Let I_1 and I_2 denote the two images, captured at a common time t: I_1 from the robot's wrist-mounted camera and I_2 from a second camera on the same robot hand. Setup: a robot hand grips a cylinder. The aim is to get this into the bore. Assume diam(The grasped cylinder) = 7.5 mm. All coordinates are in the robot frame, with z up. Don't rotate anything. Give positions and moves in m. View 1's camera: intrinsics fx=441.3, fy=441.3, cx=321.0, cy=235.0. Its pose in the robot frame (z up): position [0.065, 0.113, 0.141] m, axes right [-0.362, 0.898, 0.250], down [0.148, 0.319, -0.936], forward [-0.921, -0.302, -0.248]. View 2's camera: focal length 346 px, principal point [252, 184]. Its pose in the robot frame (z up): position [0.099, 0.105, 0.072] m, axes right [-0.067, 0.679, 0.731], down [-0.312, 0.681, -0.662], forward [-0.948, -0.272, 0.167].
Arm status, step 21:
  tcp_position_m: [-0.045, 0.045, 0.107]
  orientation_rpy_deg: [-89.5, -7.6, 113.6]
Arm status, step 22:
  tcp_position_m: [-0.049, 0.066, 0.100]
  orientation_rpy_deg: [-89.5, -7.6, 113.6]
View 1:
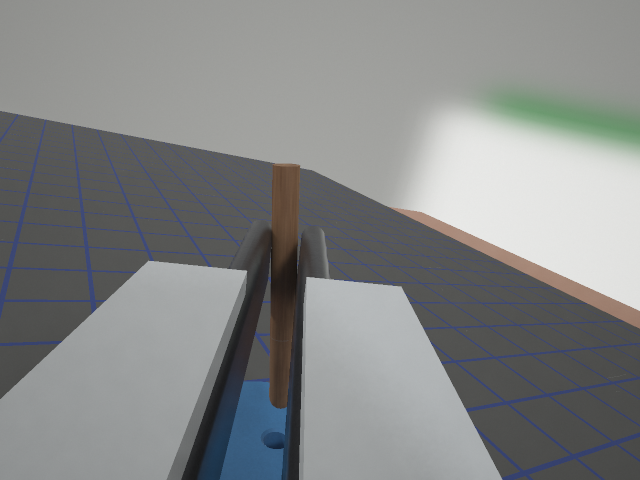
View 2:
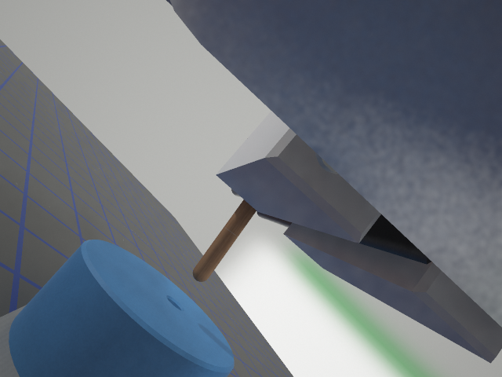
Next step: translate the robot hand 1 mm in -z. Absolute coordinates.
[-0.049, 0.066, 0.099]

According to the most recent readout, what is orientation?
[-89.5, -7.6, 113.6]

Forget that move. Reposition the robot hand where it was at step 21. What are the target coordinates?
[-0.045, 0.045, 0.107]
